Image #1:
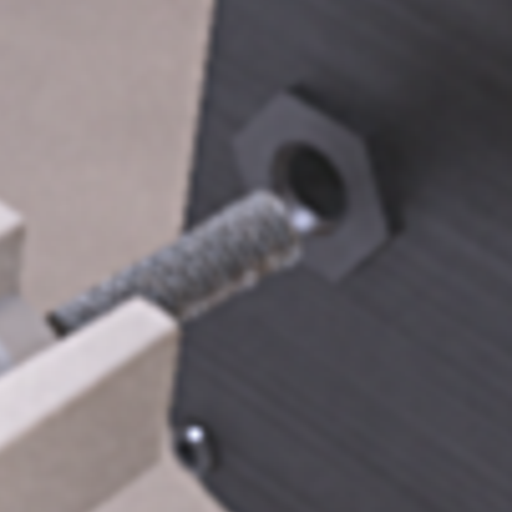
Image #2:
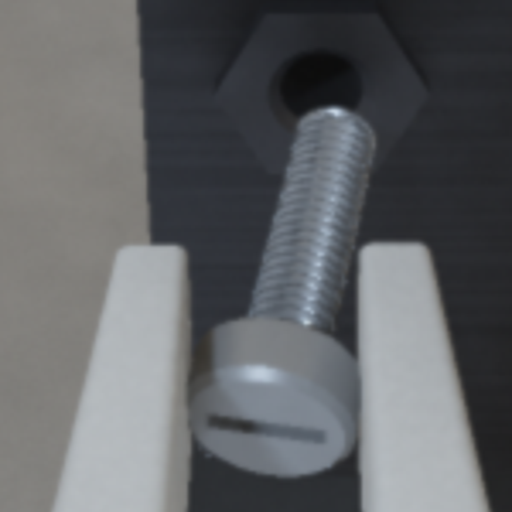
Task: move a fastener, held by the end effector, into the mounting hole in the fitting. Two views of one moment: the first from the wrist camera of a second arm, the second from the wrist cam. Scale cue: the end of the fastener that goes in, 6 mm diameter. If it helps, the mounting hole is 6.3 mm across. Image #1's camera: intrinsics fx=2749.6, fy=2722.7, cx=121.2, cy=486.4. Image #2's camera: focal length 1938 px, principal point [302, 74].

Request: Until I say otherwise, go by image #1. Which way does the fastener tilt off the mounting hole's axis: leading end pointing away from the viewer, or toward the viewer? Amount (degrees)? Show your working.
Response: If it were straight, the fastener would be seen about 50° from end-on
It's seen about 68° from end-on
Its back end leans 68 - 50 = 18° away from the viewer, so its leading end points toward the viewer
So: toward, 18°
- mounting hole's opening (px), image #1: [309, 188]
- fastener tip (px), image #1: [279, 224]
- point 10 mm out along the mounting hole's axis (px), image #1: [222, 238]
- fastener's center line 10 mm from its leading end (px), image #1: [172, 285]
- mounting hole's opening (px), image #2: [321, 95]
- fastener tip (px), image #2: [337, 134]
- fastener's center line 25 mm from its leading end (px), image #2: [269, 414]
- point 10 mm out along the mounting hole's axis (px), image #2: [323, 168]
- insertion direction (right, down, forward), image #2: [-0.01, -0.51, 0.86]
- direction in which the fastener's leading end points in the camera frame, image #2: [0.19, -0.69, 0.70]
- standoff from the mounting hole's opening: 4.6 mm
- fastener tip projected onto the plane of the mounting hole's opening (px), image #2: [335, 102]
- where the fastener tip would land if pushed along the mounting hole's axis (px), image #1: [318, 201]
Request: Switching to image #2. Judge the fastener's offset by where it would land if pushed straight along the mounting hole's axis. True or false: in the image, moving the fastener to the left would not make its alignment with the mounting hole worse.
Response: True
